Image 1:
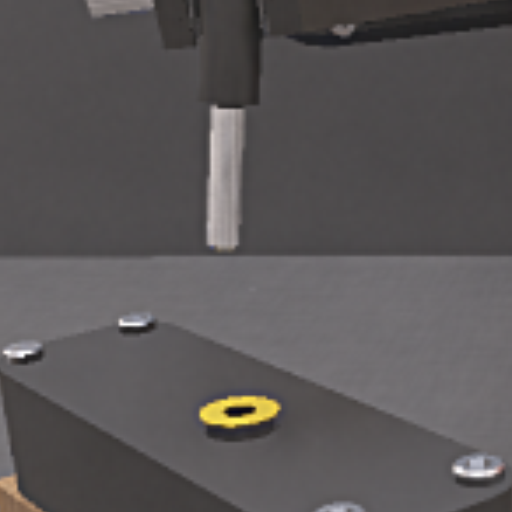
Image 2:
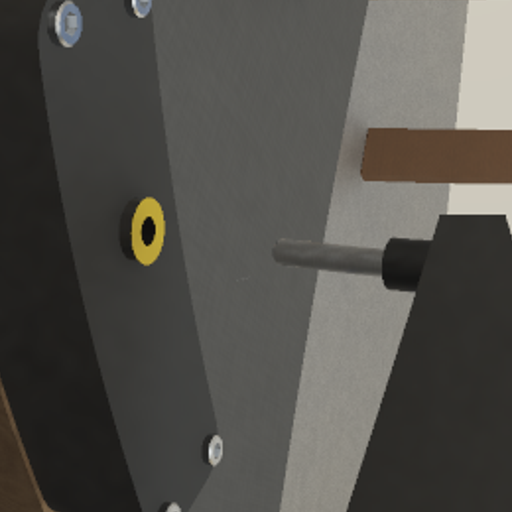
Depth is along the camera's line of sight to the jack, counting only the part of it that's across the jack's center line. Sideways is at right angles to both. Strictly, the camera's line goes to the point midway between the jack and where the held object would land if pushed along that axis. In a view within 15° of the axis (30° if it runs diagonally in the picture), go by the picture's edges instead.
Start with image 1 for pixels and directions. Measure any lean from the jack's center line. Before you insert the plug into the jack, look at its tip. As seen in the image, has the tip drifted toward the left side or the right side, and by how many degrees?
The left side, 8 degrees

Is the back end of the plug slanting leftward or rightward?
It slants rightward.

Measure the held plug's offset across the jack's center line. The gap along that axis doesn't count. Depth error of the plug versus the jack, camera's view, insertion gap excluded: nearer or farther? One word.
farther

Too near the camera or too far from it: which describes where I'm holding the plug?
Too far from it.

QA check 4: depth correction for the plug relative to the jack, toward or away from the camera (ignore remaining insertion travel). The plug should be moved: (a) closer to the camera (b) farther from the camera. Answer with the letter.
a

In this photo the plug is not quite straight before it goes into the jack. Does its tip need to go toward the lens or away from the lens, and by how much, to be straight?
Away from the lens, 2°
